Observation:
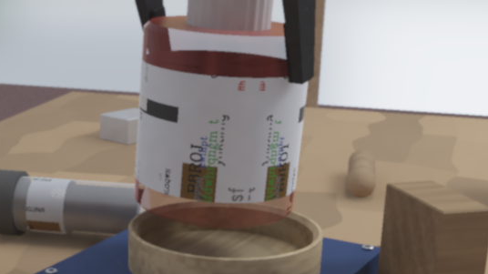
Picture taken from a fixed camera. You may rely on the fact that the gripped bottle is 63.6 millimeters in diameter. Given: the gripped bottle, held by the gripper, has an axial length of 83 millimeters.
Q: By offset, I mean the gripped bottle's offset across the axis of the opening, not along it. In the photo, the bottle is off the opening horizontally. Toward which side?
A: The left side
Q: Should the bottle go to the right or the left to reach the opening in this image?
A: The right
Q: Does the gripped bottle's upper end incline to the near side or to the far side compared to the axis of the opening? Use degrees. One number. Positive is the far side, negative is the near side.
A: -0.8
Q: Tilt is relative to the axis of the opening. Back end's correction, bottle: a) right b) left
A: b
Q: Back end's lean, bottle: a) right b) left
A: a
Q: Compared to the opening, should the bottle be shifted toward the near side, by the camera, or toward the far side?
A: Toward the near side, 4.7 mm.
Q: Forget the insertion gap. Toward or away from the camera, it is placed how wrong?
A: Too far away from the camera
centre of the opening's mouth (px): (224,226)
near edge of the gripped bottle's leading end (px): (210,227)
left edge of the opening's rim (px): (137,223)
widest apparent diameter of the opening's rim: 177 px
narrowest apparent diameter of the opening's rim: 53 px
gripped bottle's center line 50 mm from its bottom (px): (223,80)
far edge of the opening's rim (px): (225,202)
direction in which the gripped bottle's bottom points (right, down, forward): [-0.05, 0.94, 0.34]
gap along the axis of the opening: 7.8 mm
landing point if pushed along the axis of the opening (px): (211,222)
